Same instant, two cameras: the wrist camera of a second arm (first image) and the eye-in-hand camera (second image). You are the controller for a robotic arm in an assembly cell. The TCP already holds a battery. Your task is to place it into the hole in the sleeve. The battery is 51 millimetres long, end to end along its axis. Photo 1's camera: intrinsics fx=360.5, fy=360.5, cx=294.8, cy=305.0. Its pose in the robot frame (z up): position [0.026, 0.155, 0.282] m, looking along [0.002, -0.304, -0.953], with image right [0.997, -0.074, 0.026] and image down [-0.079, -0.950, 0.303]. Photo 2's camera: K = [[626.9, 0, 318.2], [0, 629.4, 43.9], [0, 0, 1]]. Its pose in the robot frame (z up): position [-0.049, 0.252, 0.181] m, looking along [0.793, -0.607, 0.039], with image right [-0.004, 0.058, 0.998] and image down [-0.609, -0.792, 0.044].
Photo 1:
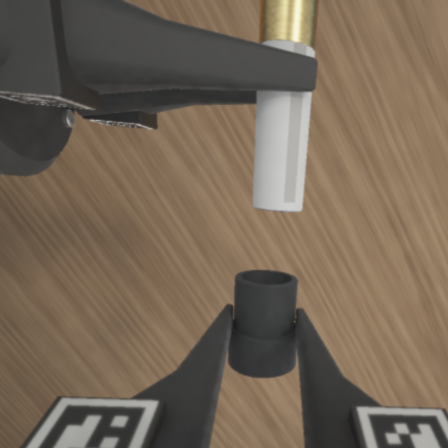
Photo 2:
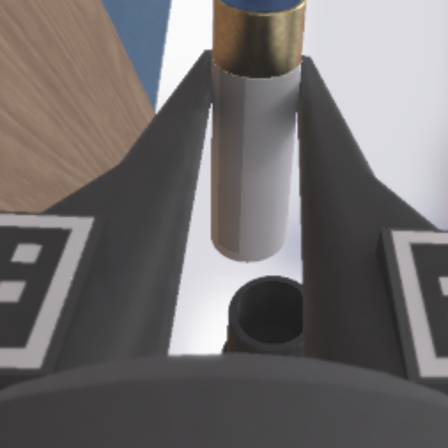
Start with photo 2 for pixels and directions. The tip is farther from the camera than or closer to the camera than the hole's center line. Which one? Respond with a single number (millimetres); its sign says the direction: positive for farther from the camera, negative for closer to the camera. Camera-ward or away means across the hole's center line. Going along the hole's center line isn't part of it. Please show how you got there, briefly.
Photo 2: tip at [248, 234], hole at [273, 310]
Photo 1: tip at [277, 209], hole at [266, 277]
Let g be the gap along the axis, d the offset away from photo 2's camera, and s the offset to the right in photo 2
s ≈ -5.8 mm
In photo 2 it looks 13.0 mm out along the axis: 0.62 g + 0.79 d + 0.03 s = 13.0
In photo 1 it looks 19.7 mm out along the axis: 0.97 g - 0.01 d - 0.26 s = 19.7
Solving: g = 18.8 mm, d = 1.9 mm
Final answer: 1.9

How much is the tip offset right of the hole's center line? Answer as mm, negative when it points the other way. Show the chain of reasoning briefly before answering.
Tip at [248, 234], hole at [273, 310]
Gap along the axis ≈ 18.9 mm
Pushed straight in, it lands at [245, 302]
Its miss has a component of 28.8 px left
Scale that way ≈ 4.95 px/mm
Offset = 28.8 / 4.95 = 5.8 mm
Final answer: -5.8

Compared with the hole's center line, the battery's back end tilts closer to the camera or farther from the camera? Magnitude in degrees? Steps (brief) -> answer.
Tip at [248, 234]
30 mm back along its center line: [254, 102]
If it were straight, that would be at [254, 102]
The difference has a component of 0.0 px closer to the camera
At about 3.42 px/mm, that's 0.0 / 3.42 = 0.0 mm
Its back end leans asin(0.0 / 30) = 0° that way
Final answer: 0°

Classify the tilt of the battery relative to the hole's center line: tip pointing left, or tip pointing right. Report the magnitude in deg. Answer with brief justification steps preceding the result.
Tip at [248, 234]
30 mm back along its center line: [254, 102]
If it were straight, that would be at [254, 102]
The difference has a component of 0.0 px left
At about 6.04 px/mm, that's 0.0 / 6.04 = 0.0 mm
Its back end leans asin(0.0 / 30) = 0° that way
Final answer: 0°
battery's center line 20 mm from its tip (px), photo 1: [281, 133]
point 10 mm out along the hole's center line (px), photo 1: [268, 242]
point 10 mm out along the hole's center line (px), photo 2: [276, 276]
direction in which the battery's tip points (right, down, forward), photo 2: [-0.09, 0.87, 0.48]
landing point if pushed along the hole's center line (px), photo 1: [273, 272]
